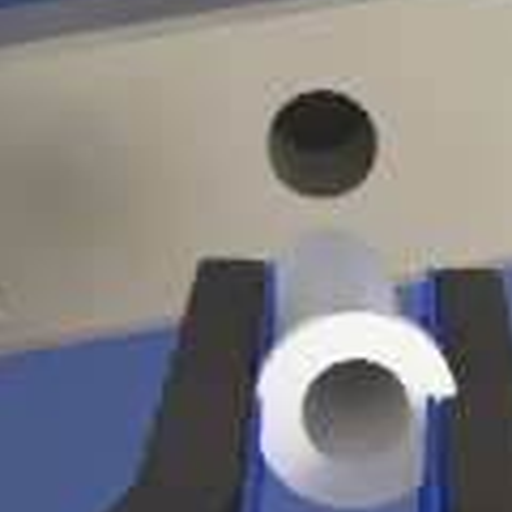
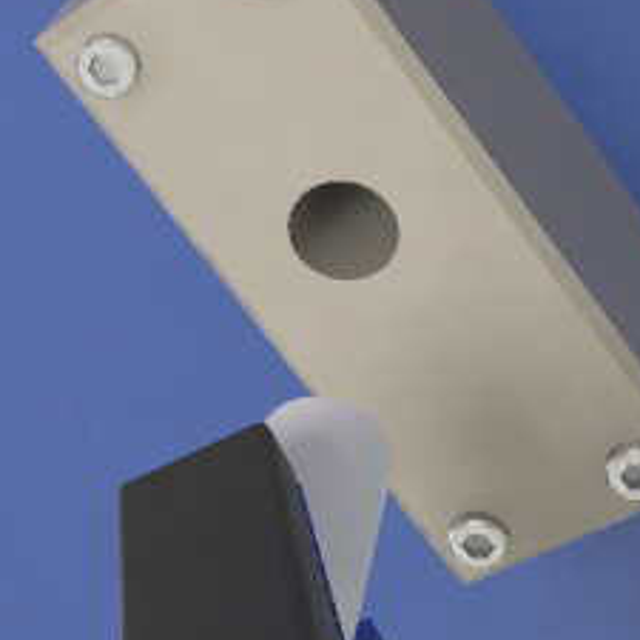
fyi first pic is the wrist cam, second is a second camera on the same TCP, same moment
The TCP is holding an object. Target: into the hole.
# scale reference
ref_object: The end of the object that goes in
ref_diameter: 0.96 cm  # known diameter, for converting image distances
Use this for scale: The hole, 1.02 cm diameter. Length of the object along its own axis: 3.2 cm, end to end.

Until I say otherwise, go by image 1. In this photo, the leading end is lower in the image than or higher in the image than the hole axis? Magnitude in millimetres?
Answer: lower, 4 mm
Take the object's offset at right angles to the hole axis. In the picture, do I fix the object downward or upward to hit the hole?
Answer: Fix it upward in the picture.
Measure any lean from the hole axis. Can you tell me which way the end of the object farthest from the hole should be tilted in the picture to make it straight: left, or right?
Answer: Left
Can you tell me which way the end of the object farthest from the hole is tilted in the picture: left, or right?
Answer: Right
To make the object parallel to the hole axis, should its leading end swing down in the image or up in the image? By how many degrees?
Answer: 0 degrees
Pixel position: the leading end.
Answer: (327, 288)
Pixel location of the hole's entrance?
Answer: (322, 145)
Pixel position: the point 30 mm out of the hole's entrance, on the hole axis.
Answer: (327, 214)
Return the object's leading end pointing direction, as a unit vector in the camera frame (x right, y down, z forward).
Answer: [-0.11, -0.21, 0.97]
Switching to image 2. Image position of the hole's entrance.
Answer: (343, 231)
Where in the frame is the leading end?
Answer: (324, 455)
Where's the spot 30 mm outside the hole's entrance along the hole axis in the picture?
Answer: (287, 413)
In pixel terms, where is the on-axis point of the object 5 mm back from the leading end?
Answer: (312, 495)
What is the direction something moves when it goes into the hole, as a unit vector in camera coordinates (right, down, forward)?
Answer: [0.28, -0.46, 0.84]
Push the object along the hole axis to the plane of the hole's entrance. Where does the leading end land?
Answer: (386, 217)
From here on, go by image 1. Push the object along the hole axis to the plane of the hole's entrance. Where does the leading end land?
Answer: (320, 190)
